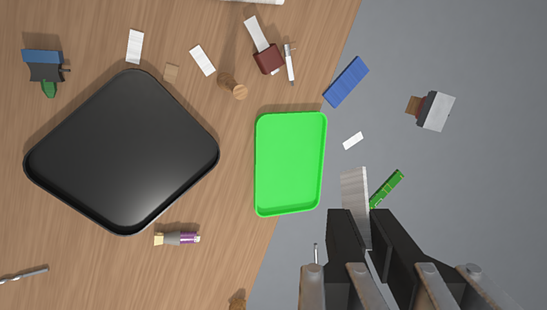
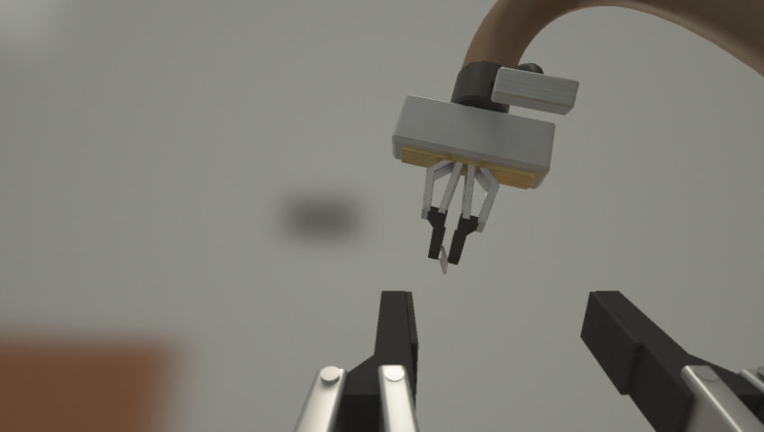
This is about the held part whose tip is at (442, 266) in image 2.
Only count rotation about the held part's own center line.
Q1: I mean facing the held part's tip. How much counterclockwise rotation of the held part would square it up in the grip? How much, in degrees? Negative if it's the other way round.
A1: -31.2
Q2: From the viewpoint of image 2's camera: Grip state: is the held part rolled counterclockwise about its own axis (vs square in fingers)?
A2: yes
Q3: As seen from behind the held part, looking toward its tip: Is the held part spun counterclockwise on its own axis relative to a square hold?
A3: no
